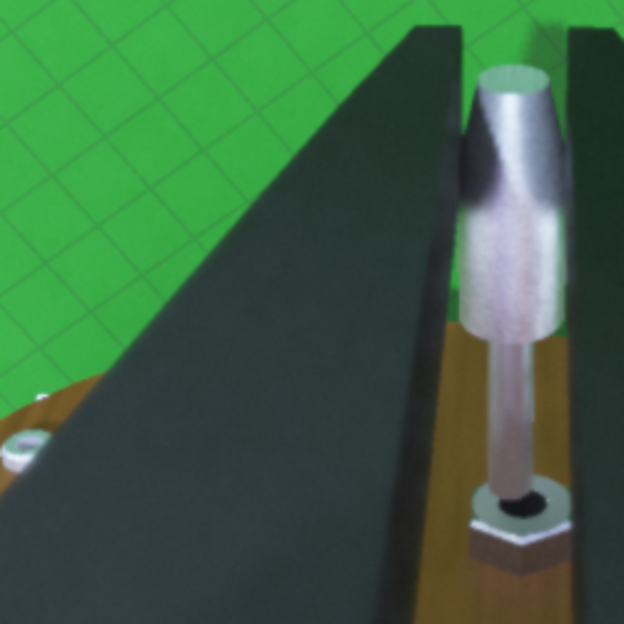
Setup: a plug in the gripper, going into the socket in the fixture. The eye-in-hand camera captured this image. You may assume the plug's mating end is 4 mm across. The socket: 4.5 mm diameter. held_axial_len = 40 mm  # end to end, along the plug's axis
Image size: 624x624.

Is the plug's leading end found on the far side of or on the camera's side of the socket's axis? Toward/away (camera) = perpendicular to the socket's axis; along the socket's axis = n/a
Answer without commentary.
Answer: Camera's side

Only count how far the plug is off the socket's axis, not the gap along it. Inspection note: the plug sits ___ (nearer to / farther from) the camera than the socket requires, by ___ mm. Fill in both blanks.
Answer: Nearer to, 3 mm

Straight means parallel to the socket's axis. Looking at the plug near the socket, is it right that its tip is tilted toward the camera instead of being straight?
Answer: No

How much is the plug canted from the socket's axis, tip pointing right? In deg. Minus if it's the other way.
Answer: 0

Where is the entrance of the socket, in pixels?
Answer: [522, 503]

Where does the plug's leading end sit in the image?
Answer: [509, 489]

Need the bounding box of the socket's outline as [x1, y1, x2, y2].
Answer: [497, 489, 547, 519]

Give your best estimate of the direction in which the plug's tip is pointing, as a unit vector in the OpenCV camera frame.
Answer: [-0.01, 0.94, 0.34]

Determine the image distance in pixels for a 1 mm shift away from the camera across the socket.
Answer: 6.7

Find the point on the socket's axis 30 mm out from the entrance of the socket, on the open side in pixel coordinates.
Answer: [526, 200]

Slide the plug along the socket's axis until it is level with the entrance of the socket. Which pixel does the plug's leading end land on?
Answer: [509, 521]
